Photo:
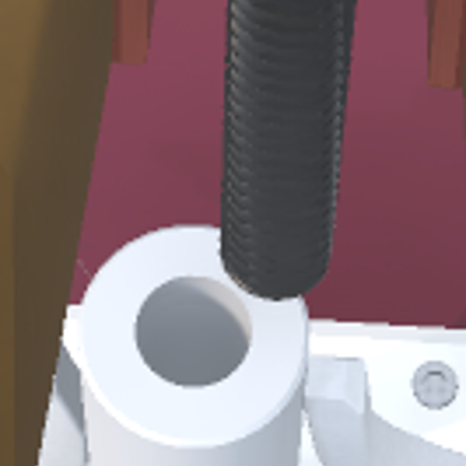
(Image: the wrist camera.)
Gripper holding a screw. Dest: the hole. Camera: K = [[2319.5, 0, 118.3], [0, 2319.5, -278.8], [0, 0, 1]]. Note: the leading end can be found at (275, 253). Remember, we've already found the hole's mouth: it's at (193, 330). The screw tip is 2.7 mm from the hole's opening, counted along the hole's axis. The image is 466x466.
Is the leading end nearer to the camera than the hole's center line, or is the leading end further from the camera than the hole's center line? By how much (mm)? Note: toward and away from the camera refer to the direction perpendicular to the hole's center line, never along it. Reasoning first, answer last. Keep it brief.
Leading end at (275, 253), hole at (193, 330)
Gap along the axis ≈ 2.7 mm
Pushed straight in, it lands at (274, 270)
Its miss has a component of 64.2 px further from the camera
Scale that way ≈ 13.37 px/mm
Offset = 64.2 / 13.37 = 4.8 mm
So: further, 4.8 mm
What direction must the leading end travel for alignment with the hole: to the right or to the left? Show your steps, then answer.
Leading end at (275, 253), hole at (193, 330)
Gap along the axis ≈ 2.7 mm
Pushed straight in, it lands at (274, 270)
Its miss has a component of 79.4 px to the right
Scale that way ≈ 14.18 px/mm
Offset = 79.4 / 14.18 = 5.6 mm
So: left
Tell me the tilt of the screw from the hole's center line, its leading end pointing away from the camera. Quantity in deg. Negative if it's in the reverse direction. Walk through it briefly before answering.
If it were straight, the screw would be seen about 25° from end-on
It's seen about 31° from end-on
Its back end leans 31 - 25 = 6° further from the camera, so its leading end points nearer to the camera
So: -6
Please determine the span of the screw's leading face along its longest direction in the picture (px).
109 px
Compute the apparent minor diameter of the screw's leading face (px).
95 px
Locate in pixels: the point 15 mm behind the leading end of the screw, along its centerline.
(283, 132)
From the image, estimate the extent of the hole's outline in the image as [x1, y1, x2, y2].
[134, 275, 251, 387]
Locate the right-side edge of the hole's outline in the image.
(251, 333)
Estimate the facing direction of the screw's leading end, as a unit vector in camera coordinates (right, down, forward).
[0.02, 0.69, 0.72]
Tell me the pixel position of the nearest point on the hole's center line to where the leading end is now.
(193, 315)
